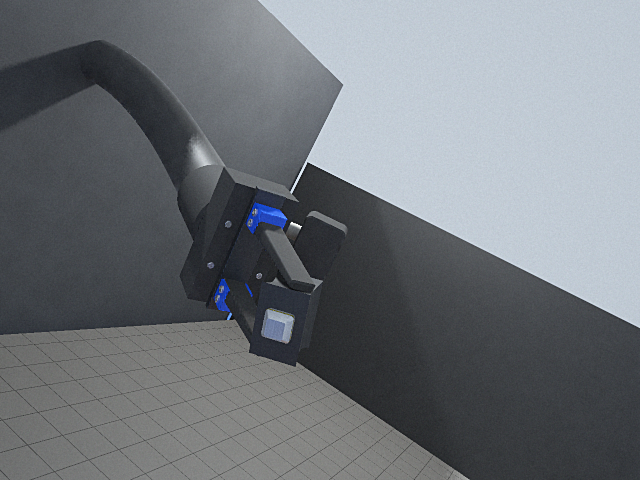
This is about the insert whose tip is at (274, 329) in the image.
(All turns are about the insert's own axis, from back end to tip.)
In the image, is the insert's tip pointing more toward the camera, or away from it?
toward
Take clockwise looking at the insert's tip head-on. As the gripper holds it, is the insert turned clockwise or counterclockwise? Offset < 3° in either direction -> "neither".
counterclockwise
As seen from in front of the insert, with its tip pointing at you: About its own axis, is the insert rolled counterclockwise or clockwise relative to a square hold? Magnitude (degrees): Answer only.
13° counterclockwise
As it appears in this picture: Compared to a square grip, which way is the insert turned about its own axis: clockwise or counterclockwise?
counterclockwise
